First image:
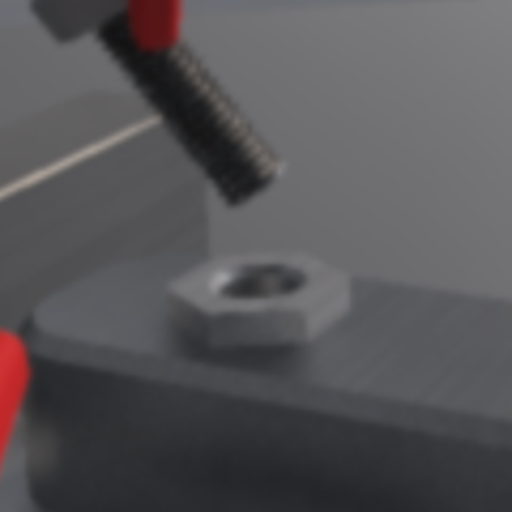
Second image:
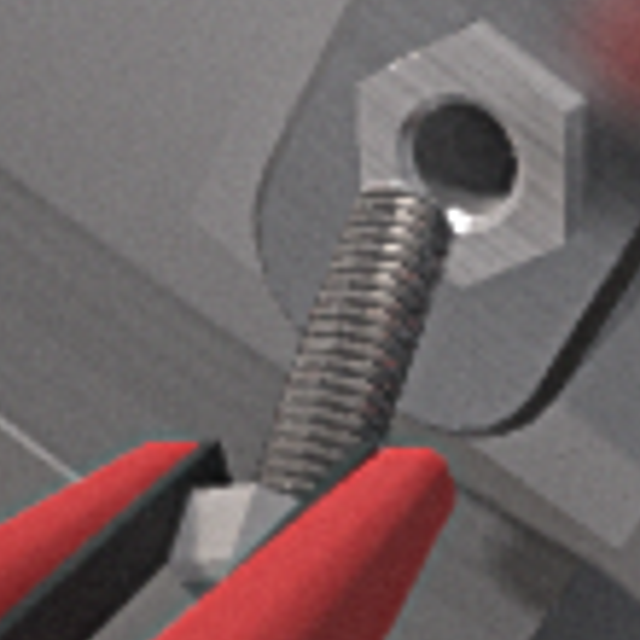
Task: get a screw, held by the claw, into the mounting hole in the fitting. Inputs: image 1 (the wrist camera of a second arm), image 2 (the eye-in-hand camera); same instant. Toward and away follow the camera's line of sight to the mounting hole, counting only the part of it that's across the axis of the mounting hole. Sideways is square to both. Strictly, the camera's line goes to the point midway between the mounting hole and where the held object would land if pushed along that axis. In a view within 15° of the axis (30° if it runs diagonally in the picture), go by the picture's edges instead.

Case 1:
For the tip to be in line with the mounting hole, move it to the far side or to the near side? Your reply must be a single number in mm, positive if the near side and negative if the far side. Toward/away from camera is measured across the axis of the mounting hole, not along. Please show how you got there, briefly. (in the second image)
The second image: tip at (407, 212), mounting hole at (458, 163)
The first image: tip at (256, 185), mounting hole at (258, 280)
Let g be the gap along the axis, d the offset away from the second image's camera, and s the offset downward in the second image
s ≈ 0.7 mm
In the second image it looks 5.1 mm out along the axis: 0.53 g + 0.85 d = 5.1
In the first image it looks 10.4 mm out along the axis: 0.94 g + 0.28 d - 0.21 s = 10.4
Solving: g = 11.6 mm, d = -1.2 mm
Answer: -1.2
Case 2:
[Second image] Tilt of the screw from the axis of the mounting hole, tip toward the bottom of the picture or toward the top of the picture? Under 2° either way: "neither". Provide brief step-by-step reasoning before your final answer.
Tip at (407, 212)
20 mm back along its center line: (319, 461)
If it were straight, that would be at (263, 320)
The difference has a component of 150.9 px toward the bottom of the picture
At about 16.0 px/mm, that's 150.9 / 16.0 = 9.4 mm
Its tail end leans asin(9.4 / 20) = 28° that way, so its tip points toward the top of the picture
Answer: Up
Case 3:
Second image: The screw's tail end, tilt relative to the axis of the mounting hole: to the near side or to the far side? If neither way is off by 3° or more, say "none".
Far side
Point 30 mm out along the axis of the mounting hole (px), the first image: (249, 21)
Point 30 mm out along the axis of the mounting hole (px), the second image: (258, 308)
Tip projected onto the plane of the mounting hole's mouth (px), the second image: (474, 163)
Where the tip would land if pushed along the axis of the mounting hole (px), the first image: (259, 285)
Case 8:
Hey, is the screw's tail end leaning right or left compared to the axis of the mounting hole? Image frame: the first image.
Left
